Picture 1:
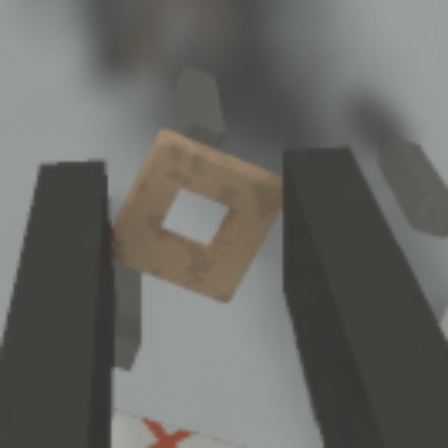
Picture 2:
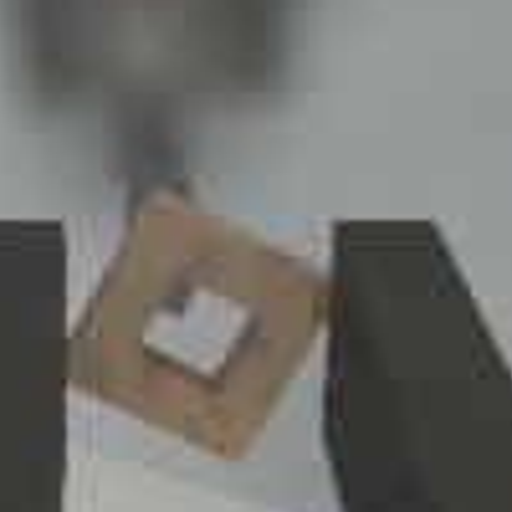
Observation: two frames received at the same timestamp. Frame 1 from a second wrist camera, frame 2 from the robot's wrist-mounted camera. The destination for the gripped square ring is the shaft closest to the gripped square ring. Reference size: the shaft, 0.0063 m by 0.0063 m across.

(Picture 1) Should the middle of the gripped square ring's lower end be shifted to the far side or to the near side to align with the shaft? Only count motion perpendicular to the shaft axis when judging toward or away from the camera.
near side
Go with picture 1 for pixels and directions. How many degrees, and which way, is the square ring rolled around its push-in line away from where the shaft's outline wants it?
5° clockwise.
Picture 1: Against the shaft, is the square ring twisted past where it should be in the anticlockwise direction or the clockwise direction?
clockwise
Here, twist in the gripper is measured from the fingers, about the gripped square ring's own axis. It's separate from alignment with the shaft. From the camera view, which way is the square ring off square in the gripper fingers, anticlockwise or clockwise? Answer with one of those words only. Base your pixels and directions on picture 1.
clockwise
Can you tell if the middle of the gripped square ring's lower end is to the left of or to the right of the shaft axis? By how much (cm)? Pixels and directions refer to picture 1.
left, 0.22 cm
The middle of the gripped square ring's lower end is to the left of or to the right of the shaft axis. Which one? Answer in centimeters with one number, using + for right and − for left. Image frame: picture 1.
-0.22
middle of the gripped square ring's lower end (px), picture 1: (194, 209)
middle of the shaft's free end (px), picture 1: (200, 142)
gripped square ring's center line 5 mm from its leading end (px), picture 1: (196, 224)
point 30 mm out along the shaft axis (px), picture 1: (210, 213)
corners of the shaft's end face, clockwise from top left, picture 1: (191, 123), (220, 133), (210, 161), (181, 151)
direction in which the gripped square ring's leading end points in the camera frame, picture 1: [0.00, -0.47, 0.88]
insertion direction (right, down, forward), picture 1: [0.01, -0.42, 0.91]
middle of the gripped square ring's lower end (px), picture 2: (195, 317)
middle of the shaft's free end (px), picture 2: (167, 288)
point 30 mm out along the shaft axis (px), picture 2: (181, 410)
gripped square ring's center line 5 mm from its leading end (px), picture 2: (197, 335)
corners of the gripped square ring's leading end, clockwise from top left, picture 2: (152, 184), (335, 275), (235, 443), (57, 358)
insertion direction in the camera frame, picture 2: [-0.01, -0.43, 0.90]
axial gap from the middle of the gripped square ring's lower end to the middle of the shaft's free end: 1.80 cm
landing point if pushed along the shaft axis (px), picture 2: (185, 251)
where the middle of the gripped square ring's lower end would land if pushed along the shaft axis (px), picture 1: (190, 167)
